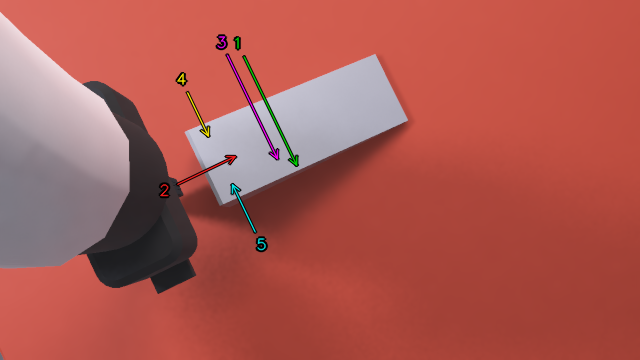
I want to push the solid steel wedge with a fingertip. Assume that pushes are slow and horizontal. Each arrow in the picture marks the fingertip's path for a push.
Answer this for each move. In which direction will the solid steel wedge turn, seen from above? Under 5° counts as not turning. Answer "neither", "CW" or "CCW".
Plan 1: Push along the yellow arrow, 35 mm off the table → CCW
